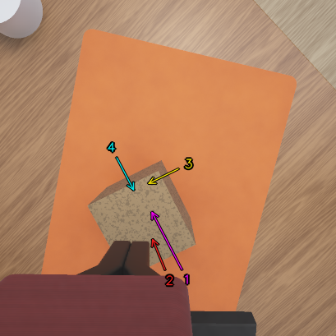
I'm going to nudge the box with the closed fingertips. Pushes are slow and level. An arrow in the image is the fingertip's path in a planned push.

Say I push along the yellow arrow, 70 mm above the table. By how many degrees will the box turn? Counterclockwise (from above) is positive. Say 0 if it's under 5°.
19
